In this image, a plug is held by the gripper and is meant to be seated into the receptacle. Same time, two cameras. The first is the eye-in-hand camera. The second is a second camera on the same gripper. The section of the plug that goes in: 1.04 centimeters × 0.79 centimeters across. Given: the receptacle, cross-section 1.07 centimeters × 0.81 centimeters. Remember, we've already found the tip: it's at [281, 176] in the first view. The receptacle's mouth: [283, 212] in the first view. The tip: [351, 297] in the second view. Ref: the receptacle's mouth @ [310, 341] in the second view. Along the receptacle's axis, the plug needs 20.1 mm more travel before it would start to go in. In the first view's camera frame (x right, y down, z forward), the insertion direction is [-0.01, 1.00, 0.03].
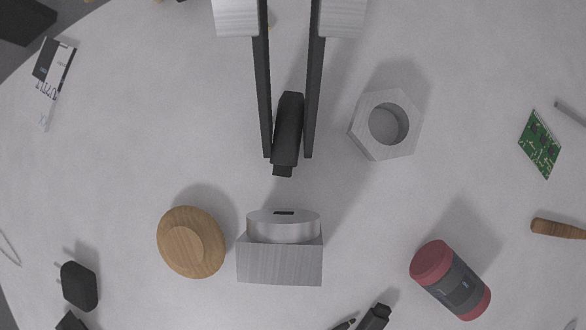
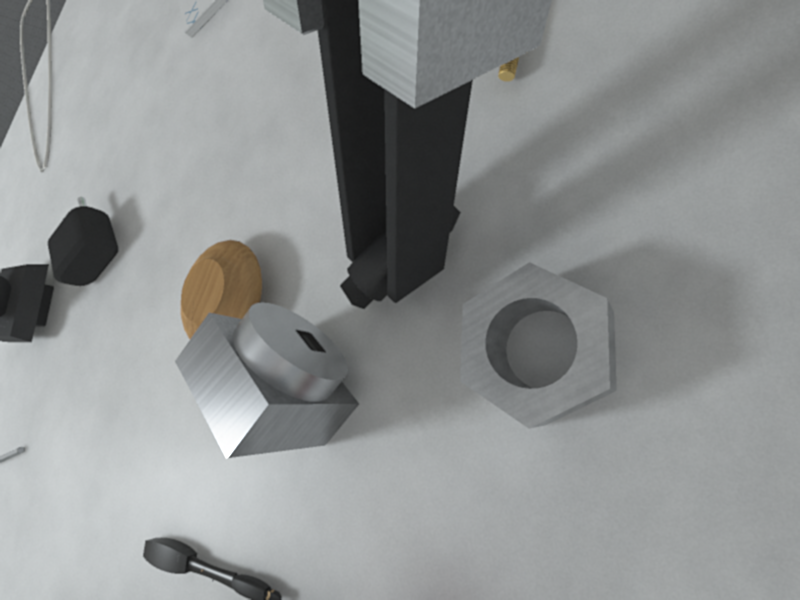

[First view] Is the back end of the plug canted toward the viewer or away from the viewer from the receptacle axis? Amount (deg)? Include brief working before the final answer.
If it were straight, the plug would be seen about 86° from end-on
It's seen about 85° from end-on
Its back end leans 86 - 85 = 1° toward the viewer, so its tip points away from the viewer
So: 1° toward

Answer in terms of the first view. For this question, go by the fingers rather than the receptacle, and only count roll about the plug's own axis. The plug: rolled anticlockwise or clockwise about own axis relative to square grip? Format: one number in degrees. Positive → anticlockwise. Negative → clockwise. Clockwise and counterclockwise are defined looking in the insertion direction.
-8

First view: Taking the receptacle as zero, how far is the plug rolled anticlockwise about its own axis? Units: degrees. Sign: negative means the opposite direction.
-3

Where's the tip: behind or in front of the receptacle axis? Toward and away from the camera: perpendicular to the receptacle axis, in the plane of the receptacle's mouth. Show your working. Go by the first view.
The first view: tip at [281, 176], receptacle at [283, 212]
The second view: tip at [351, 297], receptacle at [310, 341]
Let g be the gap along the axis, d the offset away from the first view's camera, and s the offset to the right in the first view
s ≈ -1.2 mm
In the first view it looks 21.0 mm out along the axis: 0.98 g + 0.21 d = 21.0
In the second view it looks 2.1 mm across the axis (right is positive): 0.51 d + 0.86 s = 2.1
Solving: g = 20.1 mm, d = 6.1 mm
So: behind

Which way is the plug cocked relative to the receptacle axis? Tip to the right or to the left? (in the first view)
left

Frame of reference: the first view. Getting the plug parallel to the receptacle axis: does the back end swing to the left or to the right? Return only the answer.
left

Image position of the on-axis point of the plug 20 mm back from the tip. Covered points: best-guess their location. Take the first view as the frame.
[286, 141]

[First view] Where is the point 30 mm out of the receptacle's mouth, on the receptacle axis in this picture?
[284, 158]

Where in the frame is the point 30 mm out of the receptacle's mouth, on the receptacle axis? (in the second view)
[361, 275]

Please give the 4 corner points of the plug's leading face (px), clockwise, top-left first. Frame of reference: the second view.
[338, 285], [351, 290], [364, 310], [351, 305]

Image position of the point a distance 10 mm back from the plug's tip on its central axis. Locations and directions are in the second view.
[370, 278]

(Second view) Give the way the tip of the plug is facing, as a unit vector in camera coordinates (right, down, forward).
[-0.69, 0.68, 0.25]

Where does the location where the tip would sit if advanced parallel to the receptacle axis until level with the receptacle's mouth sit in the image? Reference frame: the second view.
[319, 339]

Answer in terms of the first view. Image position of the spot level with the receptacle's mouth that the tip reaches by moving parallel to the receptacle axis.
[281, 210]

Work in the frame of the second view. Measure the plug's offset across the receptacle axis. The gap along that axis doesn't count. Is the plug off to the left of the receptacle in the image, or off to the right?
It's off to the right.
